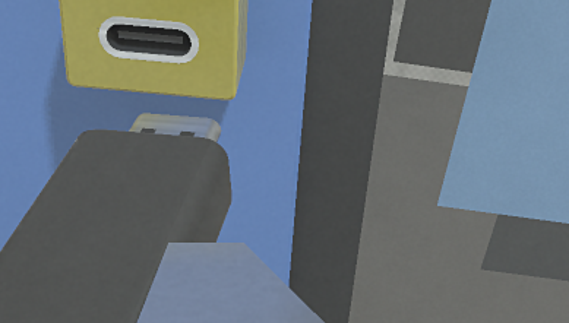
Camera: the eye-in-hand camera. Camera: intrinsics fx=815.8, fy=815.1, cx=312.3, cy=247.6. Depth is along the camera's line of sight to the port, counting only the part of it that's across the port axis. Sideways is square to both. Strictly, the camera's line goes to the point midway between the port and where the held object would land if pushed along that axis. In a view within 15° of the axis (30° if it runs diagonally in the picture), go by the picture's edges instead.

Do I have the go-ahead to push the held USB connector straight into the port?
No. Swing the held USB connector's rear end 3 degrees right and 8 degrees towards the camera, pivoting on its leading end. Twist it 5 degrees clockwise, as seen from its rear end. Shift the held USB connector 6 mm left and 2 mm towards the camera. Then push it straight in.
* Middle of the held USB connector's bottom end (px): (179, 125)
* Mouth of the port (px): (149, 40)
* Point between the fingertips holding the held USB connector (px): (67, 295)
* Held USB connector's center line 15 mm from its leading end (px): (127, 224)
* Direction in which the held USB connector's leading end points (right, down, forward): [0.15, -0.65, 0.75]
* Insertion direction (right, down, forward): [0.04, -0.58, 0.82]
